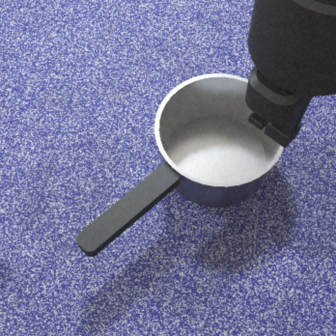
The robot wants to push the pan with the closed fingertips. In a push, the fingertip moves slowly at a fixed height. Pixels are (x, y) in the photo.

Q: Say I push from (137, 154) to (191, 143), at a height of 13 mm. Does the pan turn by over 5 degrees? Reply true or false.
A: true
